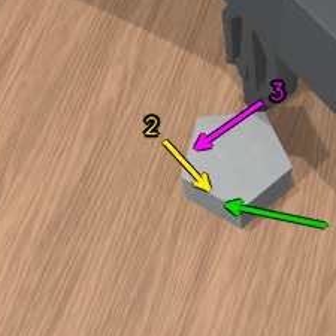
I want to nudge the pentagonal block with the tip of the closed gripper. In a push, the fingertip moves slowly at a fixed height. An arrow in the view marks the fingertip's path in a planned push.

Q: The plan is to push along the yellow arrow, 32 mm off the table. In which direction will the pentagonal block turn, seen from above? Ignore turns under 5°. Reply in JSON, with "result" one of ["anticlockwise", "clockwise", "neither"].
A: {"result": "anticlockwise"}
